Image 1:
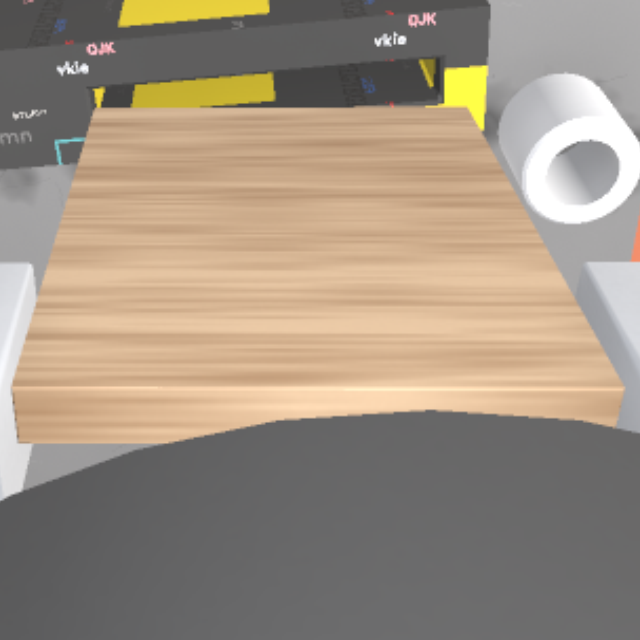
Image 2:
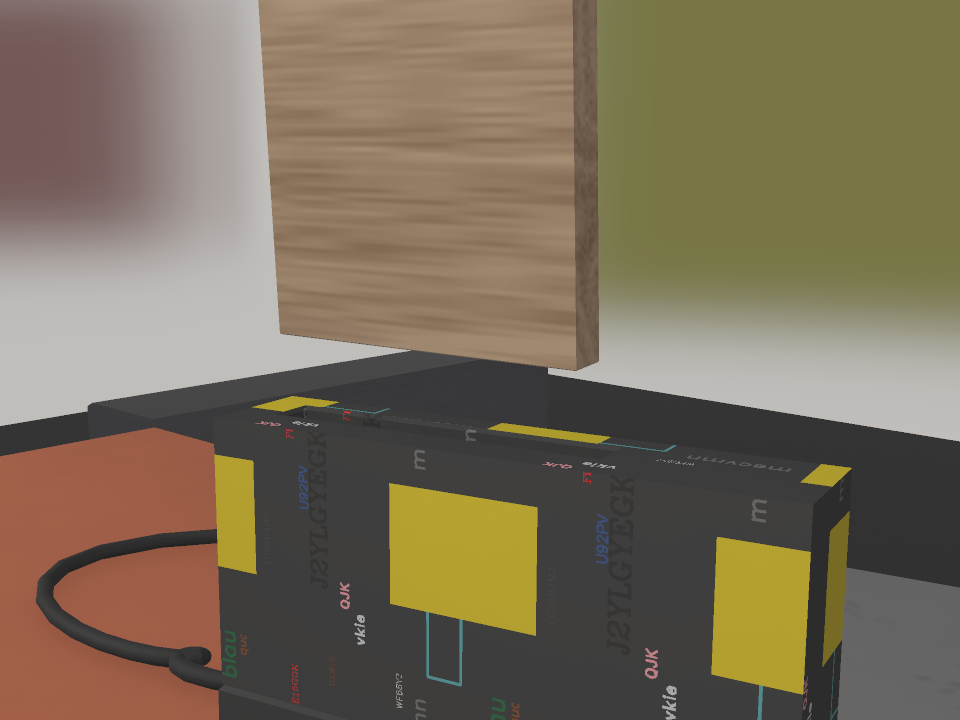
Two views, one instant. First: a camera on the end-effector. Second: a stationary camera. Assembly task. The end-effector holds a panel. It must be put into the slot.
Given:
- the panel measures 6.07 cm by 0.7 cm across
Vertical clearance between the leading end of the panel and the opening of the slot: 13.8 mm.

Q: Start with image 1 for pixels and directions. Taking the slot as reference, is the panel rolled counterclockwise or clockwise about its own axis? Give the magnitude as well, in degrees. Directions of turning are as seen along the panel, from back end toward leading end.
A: 5° clockwise
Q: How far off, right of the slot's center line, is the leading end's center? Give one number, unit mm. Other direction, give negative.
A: 2.1
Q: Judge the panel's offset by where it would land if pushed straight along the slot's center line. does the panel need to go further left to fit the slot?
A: yes
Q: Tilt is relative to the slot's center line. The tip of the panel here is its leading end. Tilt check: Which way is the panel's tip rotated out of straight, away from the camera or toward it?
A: The tip is rotated 4° away from the camera.
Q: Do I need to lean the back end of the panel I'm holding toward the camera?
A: No.
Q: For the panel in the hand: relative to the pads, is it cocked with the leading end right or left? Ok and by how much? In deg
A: 0°
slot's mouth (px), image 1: [264, 95]
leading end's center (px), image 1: [279, 127]
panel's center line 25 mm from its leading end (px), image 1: [287, 188]
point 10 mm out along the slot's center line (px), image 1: [266, 119]
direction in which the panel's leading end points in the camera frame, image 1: [0.01, -0.53, 0.85]
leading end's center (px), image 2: [428, 347]
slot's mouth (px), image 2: [439, 429]
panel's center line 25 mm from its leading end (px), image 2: [422, 196]
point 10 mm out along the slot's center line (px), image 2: [439, 370]
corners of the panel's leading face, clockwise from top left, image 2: [279, 334], [306, 327], [599, 362], [576, 371]
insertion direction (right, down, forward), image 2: [0.00, 0.99, 0.17]
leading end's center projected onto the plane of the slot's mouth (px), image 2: [428, 428]
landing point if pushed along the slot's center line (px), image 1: [276, 94]
